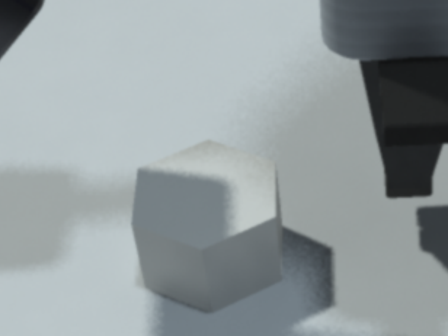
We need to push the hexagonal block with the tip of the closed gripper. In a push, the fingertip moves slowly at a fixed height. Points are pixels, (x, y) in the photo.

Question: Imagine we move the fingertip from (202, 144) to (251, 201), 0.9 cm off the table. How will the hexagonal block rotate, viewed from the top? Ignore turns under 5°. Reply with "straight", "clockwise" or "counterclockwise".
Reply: clockwise
